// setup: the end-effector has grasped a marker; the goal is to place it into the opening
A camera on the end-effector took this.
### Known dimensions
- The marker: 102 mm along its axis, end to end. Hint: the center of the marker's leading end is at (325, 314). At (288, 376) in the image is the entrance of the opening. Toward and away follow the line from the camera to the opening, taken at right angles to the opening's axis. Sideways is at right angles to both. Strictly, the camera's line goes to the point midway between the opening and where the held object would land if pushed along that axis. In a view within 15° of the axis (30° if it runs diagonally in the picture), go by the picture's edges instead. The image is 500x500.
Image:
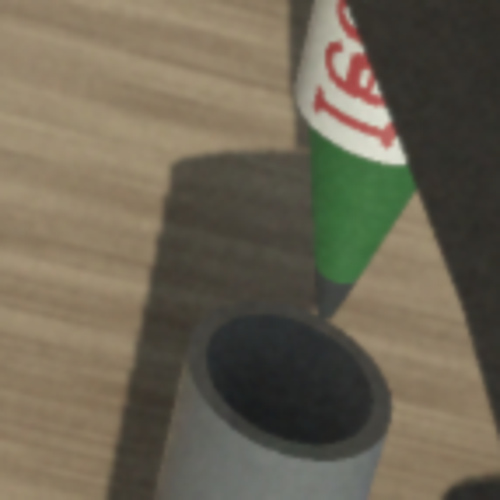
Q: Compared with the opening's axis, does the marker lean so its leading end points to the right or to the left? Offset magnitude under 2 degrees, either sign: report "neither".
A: neither

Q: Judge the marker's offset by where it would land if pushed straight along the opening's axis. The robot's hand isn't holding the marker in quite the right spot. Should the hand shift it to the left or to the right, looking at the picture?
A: It should shift it to the left.

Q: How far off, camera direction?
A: 6 mm too far from the camera.

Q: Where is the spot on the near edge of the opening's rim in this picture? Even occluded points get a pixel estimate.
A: (272, 435)

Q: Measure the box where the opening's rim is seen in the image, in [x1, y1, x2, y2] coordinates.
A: [205, 314, 373, 444]

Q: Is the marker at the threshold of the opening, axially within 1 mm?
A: No

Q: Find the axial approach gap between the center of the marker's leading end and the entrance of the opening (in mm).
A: 3

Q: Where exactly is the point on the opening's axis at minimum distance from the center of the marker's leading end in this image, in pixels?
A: (294, 353)

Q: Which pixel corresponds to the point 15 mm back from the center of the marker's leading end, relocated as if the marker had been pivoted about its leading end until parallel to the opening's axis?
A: (357, 192)

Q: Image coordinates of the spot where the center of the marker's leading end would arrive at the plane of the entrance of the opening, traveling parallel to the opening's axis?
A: (318, 338)

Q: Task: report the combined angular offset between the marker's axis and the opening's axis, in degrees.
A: 0.3
